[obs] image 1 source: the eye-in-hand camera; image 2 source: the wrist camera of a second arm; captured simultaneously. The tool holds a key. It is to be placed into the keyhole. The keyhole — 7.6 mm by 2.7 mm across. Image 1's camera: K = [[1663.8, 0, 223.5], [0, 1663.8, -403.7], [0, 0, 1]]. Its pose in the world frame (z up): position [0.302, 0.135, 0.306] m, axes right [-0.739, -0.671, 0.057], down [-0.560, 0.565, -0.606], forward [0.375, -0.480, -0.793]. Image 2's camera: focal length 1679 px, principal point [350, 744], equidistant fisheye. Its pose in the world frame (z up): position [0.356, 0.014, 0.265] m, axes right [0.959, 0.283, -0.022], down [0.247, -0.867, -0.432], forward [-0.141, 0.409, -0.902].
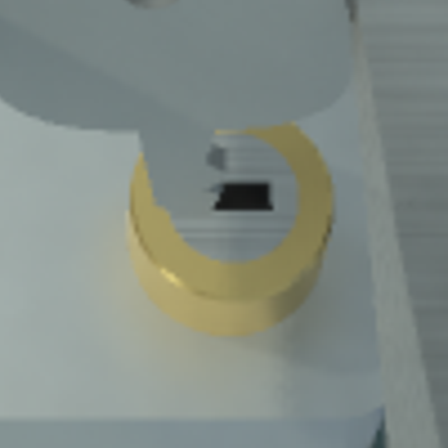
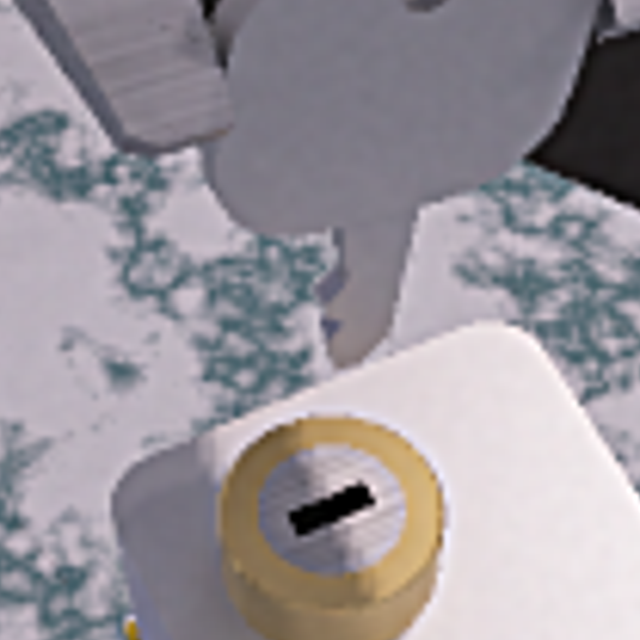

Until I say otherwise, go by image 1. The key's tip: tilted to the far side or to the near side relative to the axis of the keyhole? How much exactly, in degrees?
Far side, 1.5°

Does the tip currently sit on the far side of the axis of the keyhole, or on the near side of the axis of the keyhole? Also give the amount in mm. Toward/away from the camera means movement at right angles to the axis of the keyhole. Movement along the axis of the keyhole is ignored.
Near side, 7 mm
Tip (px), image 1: [197, 206]
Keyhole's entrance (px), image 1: [232, 195]
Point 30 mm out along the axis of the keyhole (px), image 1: [253, 48]
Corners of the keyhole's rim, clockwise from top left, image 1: [193, 181], [271, 182], [272, 209], [193, 209]
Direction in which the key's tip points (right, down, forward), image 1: [0.07, 0.67, 0.74]
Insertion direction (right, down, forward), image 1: [-0.06, 0.68, 0.73]
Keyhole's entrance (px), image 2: [331, 509]
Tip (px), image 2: [342, 358]
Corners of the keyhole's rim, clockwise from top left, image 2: [285, 513], [363, 480], [377, 504], [298, 538]
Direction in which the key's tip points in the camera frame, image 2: [-0.12, 0.41, 0.90]
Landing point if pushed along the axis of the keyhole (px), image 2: [340, 437]
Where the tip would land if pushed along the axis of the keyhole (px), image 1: [192, 260]
